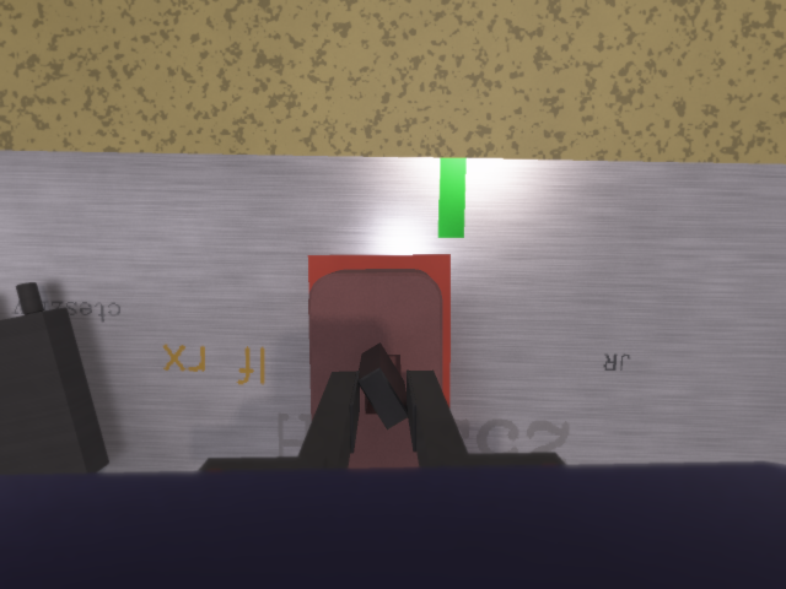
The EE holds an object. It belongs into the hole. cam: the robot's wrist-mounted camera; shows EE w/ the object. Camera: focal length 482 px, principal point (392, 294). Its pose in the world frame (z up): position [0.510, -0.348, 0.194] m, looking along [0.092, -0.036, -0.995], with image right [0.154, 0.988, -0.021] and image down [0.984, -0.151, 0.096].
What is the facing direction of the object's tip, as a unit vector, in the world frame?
[-0.01, -0.04, -1.00]
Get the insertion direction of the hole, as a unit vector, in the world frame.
[0.00, 0.00, -1.00]
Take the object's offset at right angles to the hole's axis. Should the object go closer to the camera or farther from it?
Farther
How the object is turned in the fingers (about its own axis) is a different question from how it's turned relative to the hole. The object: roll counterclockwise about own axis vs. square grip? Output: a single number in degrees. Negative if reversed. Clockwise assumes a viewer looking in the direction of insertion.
31
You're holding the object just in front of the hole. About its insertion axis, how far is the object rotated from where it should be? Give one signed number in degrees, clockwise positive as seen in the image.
-31°
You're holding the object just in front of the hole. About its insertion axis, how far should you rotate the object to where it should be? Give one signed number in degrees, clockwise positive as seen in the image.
+31°
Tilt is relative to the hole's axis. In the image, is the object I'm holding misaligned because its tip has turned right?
No
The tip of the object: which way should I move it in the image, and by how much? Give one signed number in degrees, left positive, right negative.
-2°
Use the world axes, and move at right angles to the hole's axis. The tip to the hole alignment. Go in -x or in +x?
+x
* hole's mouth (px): (382, 384)
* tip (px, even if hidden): (383, 367)
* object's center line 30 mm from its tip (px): (383, 395)
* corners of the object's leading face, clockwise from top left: (364, 353), (379, 344), (402, 380), (386, 389)
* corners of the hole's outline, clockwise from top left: (364, 354), (400, 354), (400, 414), (365, 414)
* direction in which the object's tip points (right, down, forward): [-0.02, -0.10, 1.00]
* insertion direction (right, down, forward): [0.02, -0.10, 1.00]
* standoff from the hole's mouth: 0.04 cm
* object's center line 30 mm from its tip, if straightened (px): (378, 395)
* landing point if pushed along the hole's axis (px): (383, 366)
